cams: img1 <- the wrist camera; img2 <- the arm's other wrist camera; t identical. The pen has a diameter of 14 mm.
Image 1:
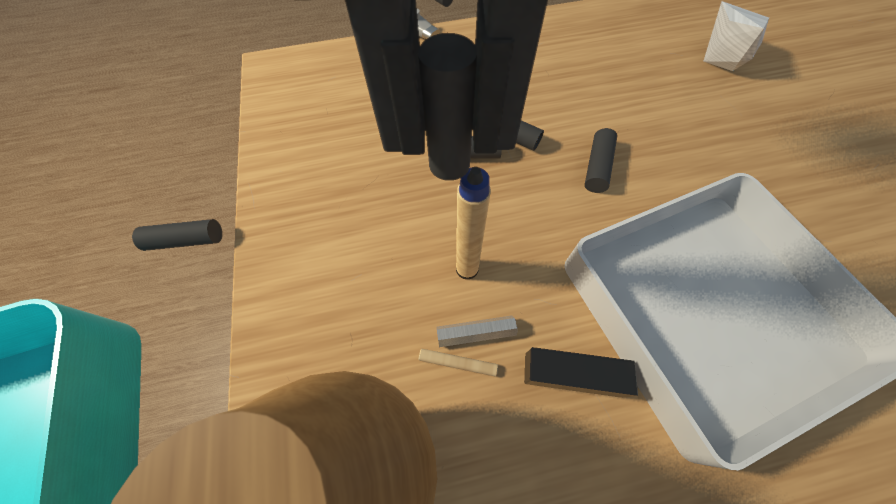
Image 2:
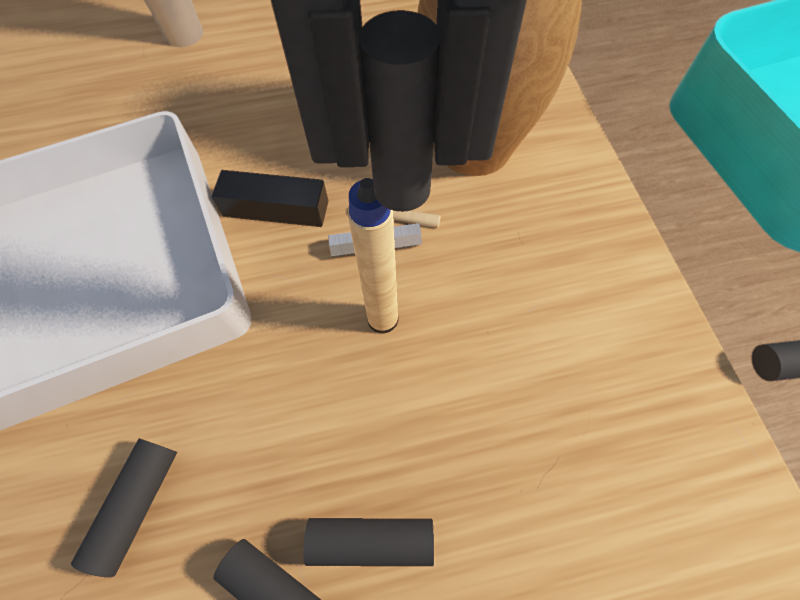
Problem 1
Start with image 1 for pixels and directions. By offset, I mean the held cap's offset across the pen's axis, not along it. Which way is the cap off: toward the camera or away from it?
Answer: Away from the camera, 2.4 mm.
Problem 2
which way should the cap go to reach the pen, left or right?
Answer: right
